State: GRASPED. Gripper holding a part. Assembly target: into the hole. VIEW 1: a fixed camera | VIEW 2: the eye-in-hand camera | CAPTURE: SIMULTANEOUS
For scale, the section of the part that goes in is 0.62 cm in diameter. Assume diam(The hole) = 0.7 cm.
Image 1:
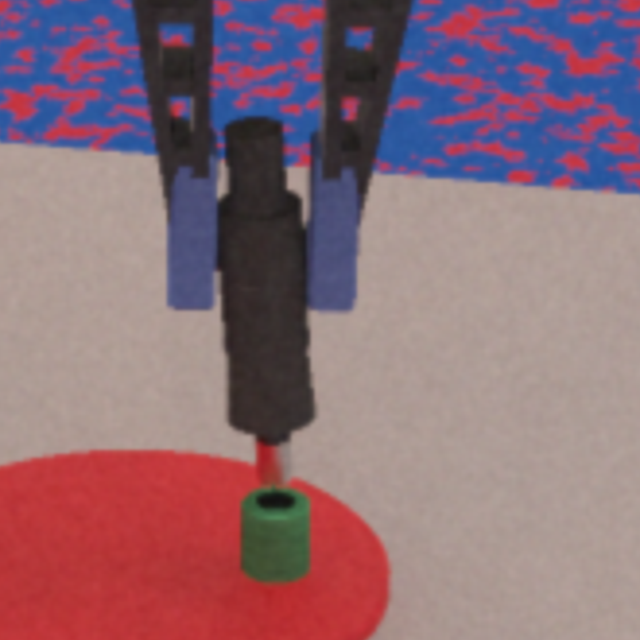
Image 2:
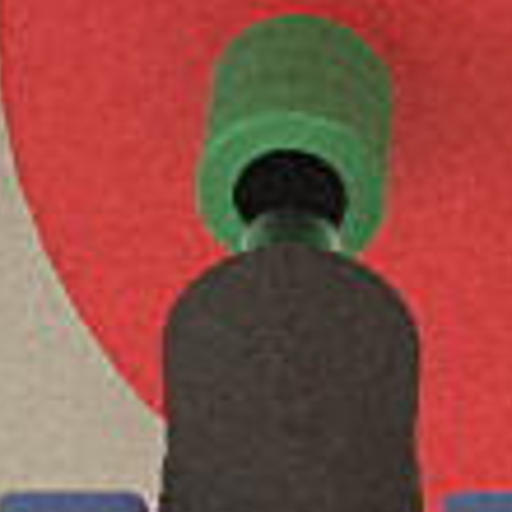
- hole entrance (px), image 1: [276, 501]
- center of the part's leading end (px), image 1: [275, 477]
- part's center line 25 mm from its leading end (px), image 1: [266, 342]
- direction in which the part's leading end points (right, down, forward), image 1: [0.06, 0.85, 0.52]
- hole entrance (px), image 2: [290, 198]
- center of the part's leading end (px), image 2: [290, 249]
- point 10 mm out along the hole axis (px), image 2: [281, 286]
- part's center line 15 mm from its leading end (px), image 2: [291, 388]
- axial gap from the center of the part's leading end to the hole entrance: 3.7 mm
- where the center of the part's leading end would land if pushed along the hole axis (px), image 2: [294, 218]
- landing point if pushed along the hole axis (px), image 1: [275, 497]

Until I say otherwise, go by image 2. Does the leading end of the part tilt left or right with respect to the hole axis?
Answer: left

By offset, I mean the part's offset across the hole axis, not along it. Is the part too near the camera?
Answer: No

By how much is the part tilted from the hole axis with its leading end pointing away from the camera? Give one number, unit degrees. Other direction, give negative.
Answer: 1
